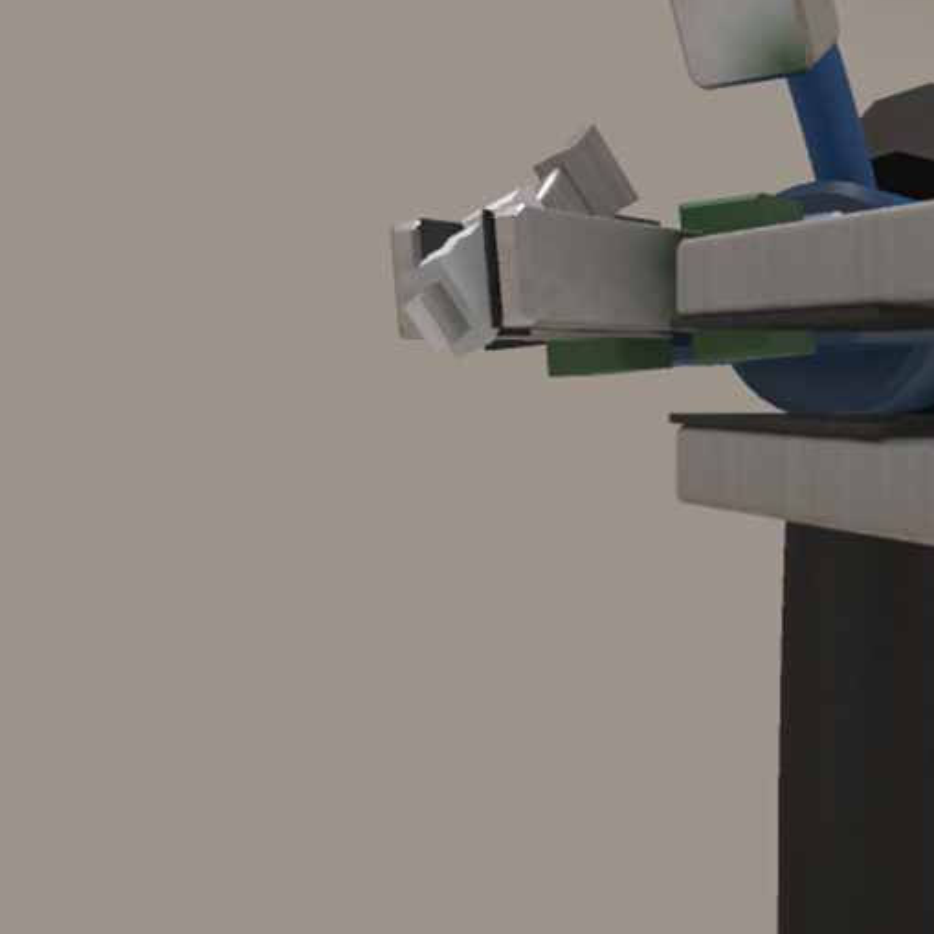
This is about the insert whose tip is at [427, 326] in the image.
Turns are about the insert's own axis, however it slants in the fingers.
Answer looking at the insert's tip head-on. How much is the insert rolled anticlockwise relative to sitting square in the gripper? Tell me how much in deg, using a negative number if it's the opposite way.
18
